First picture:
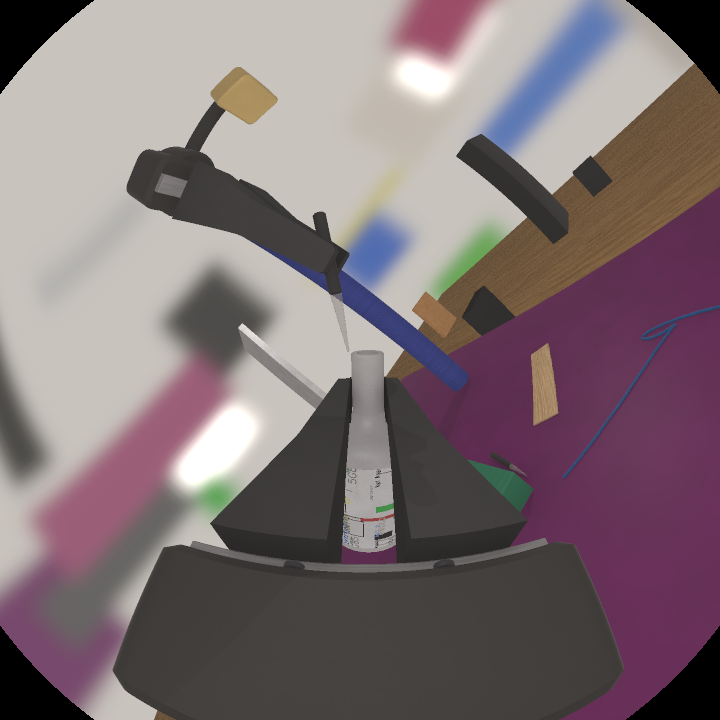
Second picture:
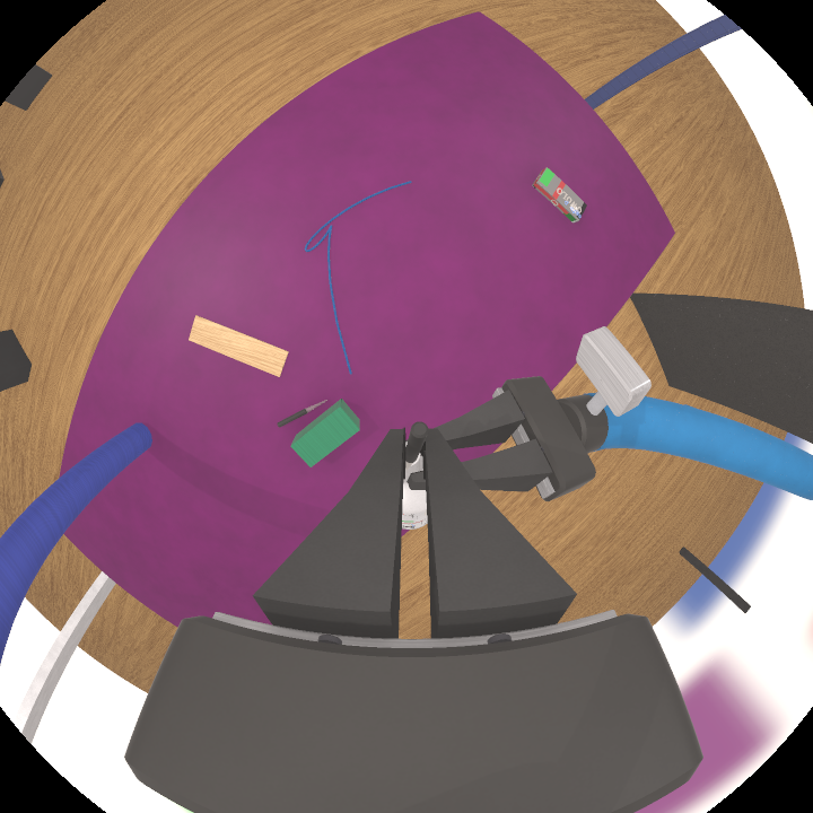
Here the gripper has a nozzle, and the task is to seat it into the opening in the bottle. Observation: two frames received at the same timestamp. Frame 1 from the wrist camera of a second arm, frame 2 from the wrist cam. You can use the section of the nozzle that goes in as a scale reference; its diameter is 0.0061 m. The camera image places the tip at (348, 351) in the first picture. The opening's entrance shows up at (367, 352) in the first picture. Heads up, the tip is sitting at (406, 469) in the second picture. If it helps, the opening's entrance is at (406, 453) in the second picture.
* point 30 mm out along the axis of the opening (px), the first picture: (366, 294)
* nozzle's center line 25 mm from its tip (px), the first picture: (338, 304)
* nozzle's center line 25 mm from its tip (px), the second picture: (409, 459)
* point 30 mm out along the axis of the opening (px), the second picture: (405, 431)
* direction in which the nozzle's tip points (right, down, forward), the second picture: [-0.07, 0.40, 0.92]
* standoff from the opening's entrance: 0 mm
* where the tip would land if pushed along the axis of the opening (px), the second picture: (406, 469)
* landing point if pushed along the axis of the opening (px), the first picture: (348, 351)
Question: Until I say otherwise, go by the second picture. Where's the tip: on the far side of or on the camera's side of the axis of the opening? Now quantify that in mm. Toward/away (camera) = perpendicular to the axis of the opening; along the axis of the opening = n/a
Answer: 11 mm to the camera's side
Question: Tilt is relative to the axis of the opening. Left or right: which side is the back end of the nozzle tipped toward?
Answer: Right
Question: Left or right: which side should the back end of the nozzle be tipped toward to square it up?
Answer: Left
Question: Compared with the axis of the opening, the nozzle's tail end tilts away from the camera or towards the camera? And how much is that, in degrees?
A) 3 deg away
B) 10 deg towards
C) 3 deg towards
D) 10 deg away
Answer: B
